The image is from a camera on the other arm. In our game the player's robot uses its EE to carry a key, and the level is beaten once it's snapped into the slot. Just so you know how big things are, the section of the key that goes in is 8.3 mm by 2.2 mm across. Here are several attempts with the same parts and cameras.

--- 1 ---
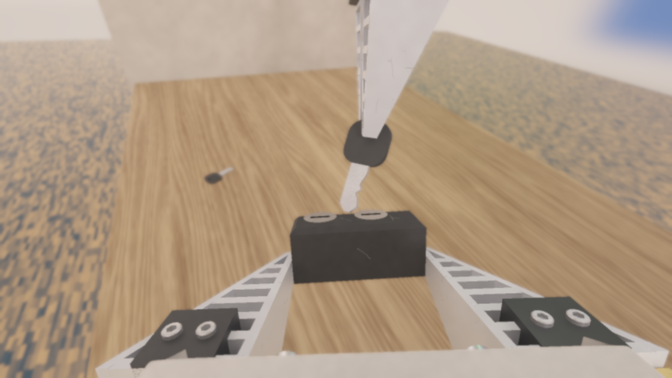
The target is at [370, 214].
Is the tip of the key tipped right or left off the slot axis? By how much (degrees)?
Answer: 18° left
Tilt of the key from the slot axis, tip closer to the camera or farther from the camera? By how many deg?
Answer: 18° closer
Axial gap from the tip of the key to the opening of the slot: 2 mm

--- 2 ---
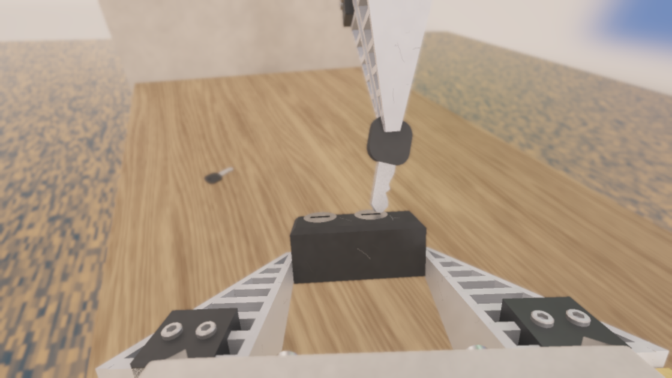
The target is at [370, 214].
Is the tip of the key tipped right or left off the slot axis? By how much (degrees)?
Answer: 11° left
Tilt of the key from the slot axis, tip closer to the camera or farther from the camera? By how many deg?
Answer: 16° closer
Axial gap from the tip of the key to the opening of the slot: 1 mm

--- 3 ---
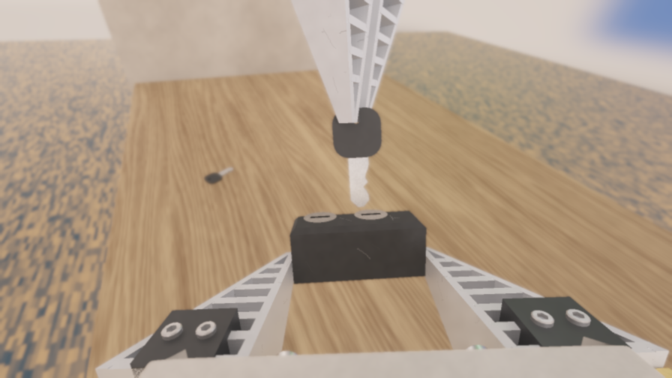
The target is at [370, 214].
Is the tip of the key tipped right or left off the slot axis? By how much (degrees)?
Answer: 1° right
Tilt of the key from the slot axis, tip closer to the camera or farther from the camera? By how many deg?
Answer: 0°
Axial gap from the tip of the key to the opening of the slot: 4 mm

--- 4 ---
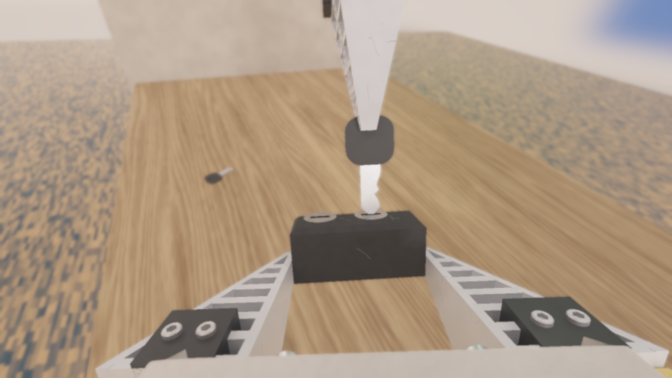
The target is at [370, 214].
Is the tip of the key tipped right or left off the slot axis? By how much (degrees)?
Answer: 0°
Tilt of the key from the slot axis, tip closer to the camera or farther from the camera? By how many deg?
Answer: 0°
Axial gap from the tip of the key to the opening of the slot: 1 mm

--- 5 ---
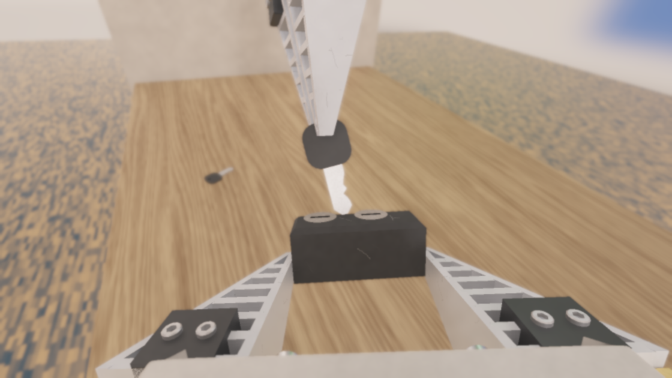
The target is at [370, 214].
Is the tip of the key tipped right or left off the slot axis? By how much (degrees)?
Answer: 13° right
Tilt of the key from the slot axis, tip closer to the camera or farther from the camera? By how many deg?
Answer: 10° closer
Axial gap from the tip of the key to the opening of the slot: 1 mm

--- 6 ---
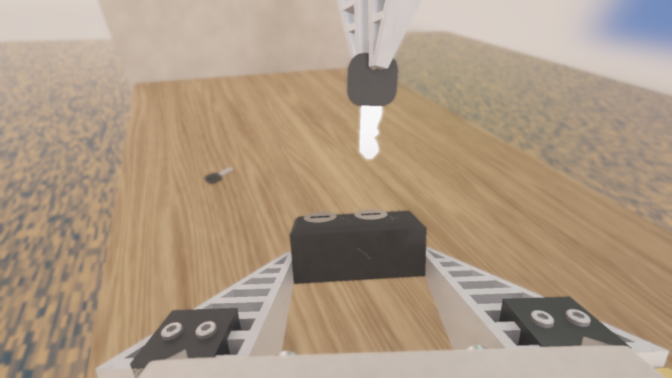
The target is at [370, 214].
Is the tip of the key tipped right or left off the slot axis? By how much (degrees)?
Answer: 4° left
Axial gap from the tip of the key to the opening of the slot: 24 mm

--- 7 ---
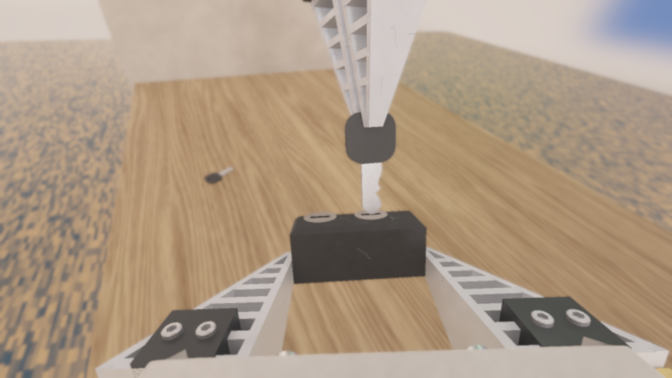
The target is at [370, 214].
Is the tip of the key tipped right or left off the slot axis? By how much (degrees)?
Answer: 0°
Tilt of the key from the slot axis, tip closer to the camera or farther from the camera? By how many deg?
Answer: 2° farther
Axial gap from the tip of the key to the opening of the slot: 2 mm
